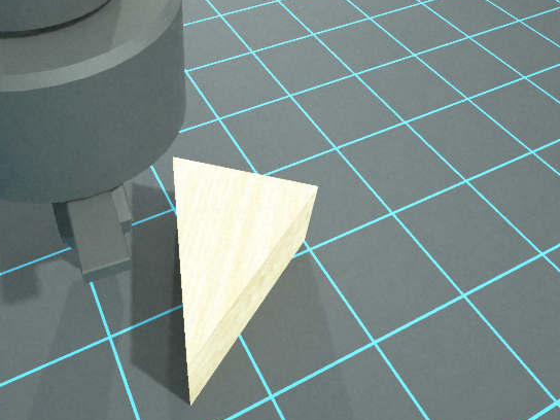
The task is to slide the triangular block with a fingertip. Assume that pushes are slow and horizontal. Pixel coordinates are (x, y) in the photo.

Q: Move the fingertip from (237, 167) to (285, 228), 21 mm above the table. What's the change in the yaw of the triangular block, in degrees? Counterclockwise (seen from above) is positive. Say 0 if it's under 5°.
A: -29

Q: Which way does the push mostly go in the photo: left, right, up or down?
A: down
